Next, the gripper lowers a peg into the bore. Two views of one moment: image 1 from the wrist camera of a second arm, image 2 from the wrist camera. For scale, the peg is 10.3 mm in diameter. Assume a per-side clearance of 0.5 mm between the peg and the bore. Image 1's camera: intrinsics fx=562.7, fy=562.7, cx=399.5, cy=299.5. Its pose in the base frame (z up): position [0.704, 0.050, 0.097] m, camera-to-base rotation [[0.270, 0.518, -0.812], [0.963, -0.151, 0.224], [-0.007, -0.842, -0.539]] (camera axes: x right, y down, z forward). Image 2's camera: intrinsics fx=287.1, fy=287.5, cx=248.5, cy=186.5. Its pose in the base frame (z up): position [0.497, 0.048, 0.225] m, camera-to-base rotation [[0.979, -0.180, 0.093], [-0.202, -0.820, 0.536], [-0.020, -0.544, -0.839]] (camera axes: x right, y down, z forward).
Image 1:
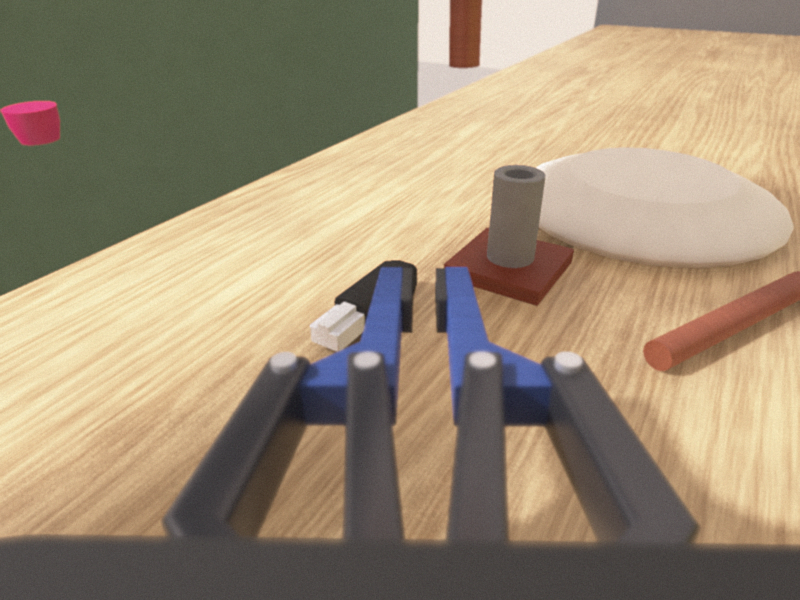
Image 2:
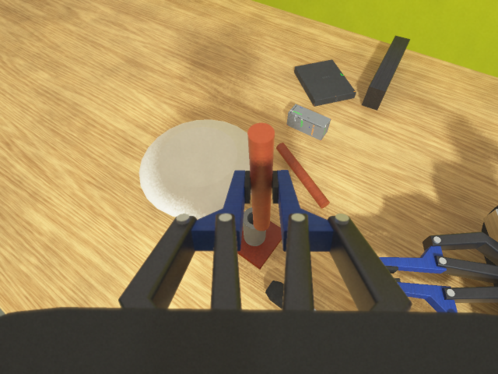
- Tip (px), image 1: (464, 65)
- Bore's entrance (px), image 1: (519, 172)
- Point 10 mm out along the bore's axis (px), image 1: (522, 146)
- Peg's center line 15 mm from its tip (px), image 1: (465, 15)
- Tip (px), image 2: (261, 223)
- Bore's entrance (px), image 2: (254, 217)
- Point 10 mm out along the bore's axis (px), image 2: (254, 211)
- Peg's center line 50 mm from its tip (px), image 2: (261, 180)
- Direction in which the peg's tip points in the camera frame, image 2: [0.04, 0.52, 0.85]
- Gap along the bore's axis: 39.3 mm
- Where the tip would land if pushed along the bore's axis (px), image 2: (260, 246)
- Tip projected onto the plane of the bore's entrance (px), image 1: (458, 178)
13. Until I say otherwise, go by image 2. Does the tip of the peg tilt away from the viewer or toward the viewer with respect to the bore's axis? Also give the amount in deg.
Away, 1°
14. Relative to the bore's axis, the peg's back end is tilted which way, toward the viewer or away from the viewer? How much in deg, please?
Toward, 1°
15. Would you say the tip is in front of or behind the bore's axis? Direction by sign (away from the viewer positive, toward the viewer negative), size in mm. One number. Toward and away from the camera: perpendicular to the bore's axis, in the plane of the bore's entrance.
-24.0
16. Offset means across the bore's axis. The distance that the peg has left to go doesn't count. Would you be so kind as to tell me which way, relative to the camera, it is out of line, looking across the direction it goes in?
Toward the camera
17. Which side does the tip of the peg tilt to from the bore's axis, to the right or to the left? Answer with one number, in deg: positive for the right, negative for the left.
+1
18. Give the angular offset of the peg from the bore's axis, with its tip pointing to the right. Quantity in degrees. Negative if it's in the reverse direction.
+1
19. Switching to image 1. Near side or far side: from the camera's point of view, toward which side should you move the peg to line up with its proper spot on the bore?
Far side
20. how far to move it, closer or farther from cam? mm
farther, 9.7 mm
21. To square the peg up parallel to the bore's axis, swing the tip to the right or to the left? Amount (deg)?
Left, 2°
